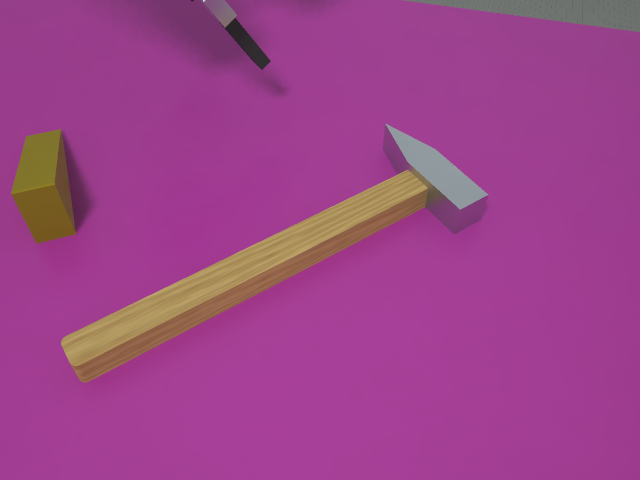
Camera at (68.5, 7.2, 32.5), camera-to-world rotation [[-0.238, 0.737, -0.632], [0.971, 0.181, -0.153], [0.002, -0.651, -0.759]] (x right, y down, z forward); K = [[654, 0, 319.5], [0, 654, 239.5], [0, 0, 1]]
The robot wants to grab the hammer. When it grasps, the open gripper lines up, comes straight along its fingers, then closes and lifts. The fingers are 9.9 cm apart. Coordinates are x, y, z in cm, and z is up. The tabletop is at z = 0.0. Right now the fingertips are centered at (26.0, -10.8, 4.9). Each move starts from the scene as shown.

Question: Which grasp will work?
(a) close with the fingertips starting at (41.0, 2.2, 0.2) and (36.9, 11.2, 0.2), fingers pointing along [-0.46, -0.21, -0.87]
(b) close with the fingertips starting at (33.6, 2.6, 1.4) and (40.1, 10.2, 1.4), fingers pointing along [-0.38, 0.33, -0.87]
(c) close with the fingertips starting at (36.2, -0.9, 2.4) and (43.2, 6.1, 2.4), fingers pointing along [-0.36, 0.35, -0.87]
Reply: (b)

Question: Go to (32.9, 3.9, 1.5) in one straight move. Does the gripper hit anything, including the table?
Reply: Yes

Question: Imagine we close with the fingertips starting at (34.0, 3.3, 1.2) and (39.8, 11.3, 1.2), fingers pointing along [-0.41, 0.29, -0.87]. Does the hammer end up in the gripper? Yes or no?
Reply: Yes

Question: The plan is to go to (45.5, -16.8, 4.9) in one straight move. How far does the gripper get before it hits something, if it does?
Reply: All the way

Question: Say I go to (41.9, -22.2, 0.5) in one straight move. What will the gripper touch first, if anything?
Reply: The wedge

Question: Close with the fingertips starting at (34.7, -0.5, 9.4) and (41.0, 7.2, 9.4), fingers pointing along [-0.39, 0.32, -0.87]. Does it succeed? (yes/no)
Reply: no

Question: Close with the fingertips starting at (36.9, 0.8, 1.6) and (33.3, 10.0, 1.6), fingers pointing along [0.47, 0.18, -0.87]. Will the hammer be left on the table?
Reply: No.

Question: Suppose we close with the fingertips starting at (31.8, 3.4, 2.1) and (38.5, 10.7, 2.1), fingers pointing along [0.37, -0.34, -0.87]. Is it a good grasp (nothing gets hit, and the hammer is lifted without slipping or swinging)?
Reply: No.

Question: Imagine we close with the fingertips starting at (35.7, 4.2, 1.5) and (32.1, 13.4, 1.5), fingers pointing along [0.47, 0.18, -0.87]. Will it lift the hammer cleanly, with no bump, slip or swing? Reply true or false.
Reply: true

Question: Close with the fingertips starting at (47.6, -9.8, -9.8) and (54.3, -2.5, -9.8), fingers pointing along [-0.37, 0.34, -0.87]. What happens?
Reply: A finger hits the table on the way in.
